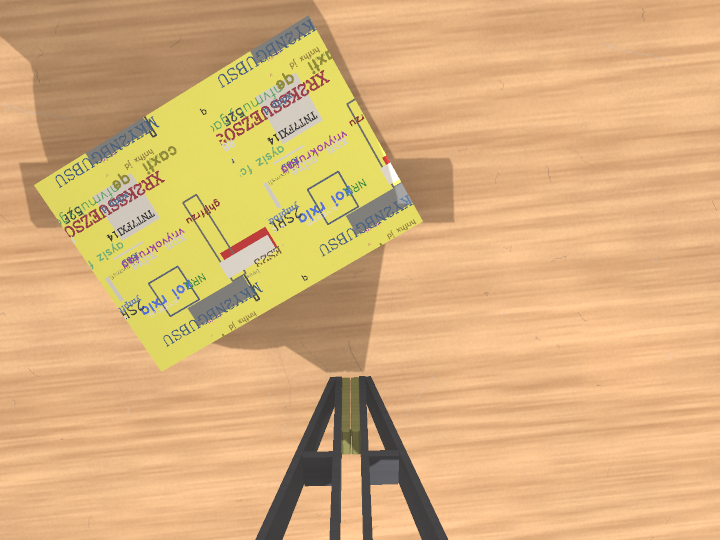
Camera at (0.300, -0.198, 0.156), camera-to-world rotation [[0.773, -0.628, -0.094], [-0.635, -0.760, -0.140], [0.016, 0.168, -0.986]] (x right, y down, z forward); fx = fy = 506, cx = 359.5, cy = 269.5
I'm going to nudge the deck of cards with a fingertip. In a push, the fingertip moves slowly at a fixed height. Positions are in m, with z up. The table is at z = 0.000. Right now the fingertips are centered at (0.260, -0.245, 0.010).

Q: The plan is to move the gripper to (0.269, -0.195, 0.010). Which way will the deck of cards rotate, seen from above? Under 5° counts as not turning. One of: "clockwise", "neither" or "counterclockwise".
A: neither

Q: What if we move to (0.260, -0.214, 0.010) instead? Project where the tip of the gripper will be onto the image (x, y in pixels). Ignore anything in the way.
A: (283, 311)

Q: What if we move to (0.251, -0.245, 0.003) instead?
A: (328, 397)
